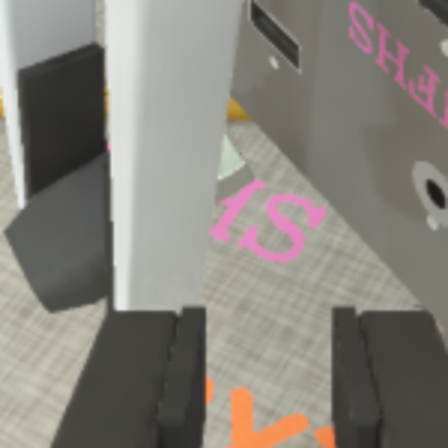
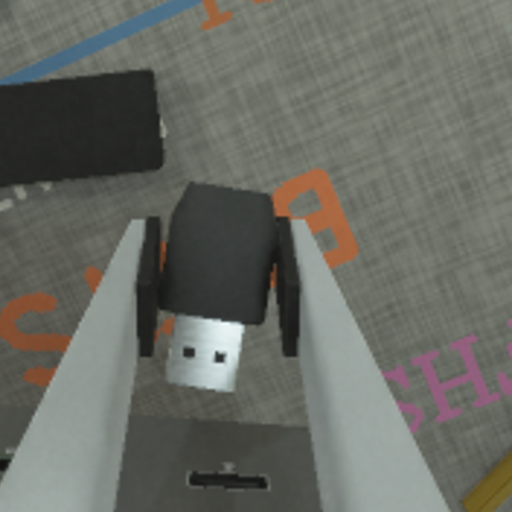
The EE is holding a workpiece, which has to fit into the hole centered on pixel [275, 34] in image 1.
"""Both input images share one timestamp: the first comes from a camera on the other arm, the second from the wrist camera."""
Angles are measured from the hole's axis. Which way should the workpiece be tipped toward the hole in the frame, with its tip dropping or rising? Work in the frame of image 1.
dropping
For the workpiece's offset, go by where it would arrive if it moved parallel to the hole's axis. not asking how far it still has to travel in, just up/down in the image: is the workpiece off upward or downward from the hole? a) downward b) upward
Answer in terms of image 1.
a
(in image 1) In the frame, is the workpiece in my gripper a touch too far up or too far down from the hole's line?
down
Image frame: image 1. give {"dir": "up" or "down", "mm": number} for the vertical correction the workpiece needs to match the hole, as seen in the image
{"dir": "up", "mm": 12}
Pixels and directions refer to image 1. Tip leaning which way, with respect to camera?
Toward the camera.
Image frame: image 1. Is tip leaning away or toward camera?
toward
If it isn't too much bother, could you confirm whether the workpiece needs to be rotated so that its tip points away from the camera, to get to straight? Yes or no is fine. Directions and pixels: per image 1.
Yes
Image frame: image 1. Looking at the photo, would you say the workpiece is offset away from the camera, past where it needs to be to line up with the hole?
Yes
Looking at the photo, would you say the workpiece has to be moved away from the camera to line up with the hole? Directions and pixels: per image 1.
No
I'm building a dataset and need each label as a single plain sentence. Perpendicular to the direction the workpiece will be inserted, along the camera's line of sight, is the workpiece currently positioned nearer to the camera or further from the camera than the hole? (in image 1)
It is positioned further from the camera.
